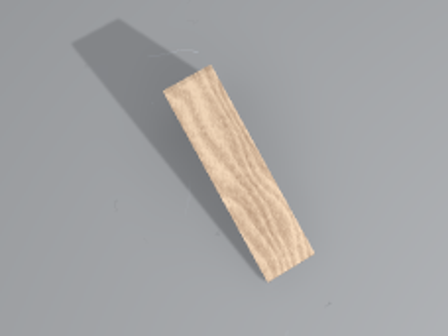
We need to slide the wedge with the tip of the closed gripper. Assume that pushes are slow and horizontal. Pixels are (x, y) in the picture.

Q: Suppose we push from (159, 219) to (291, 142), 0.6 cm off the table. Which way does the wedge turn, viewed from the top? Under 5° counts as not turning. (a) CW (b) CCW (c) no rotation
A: b
